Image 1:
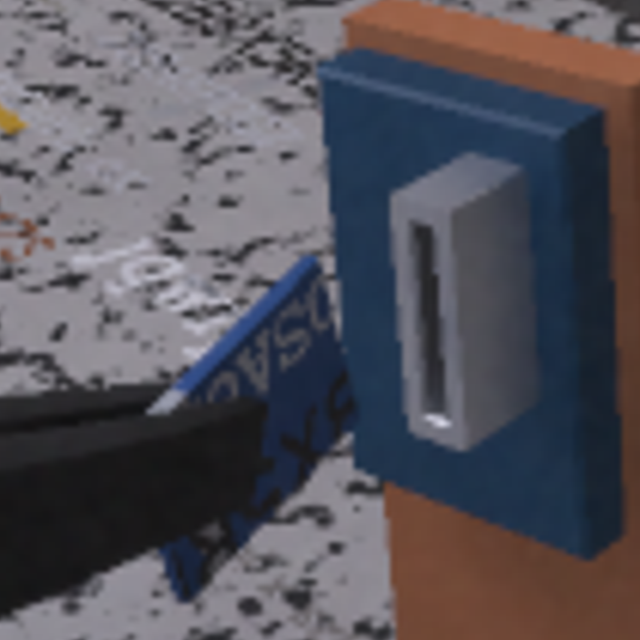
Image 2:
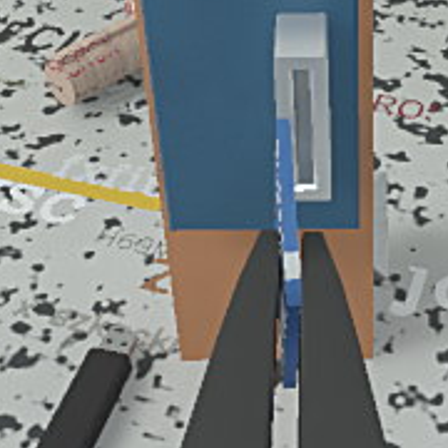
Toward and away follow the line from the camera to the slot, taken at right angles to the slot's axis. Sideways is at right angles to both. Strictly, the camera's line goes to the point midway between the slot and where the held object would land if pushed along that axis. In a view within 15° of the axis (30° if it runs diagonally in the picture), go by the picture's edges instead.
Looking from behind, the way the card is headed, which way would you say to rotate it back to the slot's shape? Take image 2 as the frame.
Counterclockwise.
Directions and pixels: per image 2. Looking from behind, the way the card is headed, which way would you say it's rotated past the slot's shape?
Clockwise.
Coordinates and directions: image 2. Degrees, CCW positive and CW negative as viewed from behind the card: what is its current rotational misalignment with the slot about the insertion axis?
-4°
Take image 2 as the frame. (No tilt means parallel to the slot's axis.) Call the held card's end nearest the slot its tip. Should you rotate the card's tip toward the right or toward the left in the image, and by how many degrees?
Toward the right, 4°
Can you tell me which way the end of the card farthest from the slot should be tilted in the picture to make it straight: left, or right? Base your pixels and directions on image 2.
Left
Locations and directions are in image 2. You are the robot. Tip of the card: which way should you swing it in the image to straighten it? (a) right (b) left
a
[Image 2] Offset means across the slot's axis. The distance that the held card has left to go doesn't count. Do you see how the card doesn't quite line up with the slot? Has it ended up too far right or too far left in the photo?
It's ended up too far left.
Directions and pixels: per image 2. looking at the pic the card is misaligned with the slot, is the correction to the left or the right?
to the right
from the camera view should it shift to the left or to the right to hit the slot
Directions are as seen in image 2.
to the right
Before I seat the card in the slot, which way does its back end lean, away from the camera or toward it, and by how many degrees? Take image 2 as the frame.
Away from the camera, by 14 degrees.
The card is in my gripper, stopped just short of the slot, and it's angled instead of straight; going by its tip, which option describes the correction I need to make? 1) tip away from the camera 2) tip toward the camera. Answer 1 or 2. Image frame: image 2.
1
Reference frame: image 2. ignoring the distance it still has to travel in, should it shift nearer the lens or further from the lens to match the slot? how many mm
further from the lens, 3 mm
